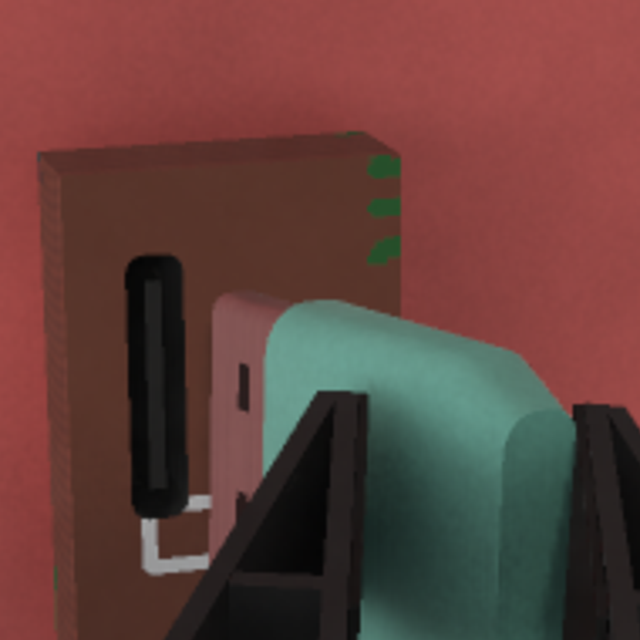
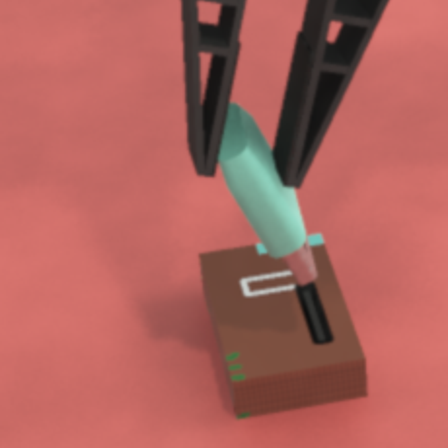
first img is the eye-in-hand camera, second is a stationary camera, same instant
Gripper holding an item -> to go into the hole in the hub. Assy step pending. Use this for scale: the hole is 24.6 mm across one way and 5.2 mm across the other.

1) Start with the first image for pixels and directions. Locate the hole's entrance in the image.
(157, 388)
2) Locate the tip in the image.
(233, 434)
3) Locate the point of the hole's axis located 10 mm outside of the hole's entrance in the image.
(181, 419)
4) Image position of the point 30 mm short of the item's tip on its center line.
(468, 522)
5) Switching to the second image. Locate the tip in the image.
(300, 250)
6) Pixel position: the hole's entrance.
(313, 312)
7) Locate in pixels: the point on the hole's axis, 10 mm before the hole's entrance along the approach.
(311, 278)
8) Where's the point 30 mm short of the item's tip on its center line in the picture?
(243, 156)
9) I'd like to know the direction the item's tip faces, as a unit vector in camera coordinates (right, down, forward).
[0.40, 0.65, 0.64]
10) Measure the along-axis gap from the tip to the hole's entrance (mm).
19 mm
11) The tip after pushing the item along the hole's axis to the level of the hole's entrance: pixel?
(305, 317)
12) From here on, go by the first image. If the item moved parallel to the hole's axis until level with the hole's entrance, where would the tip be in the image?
(182, 372)
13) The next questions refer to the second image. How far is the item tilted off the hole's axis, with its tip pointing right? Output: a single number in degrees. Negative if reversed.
21
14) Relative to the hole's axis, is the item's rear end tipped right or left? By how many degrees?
left, 21°
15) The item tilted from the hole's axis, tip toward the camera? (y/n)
no
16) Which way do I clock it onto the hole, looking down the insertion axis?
Counterclockwise
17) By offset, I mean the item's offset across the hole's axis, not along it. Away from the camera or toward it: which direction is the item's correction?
Away from the camera.
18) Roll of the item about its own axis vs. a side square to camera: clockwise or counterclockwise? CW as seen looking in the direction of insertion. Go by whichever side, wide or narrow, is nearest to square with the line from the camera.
clockwise
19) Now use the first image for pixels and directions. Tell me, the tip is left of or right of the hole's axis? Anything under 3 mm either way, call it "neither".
neither
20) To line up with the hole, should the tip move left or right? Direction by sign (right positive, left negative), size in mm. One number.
-2
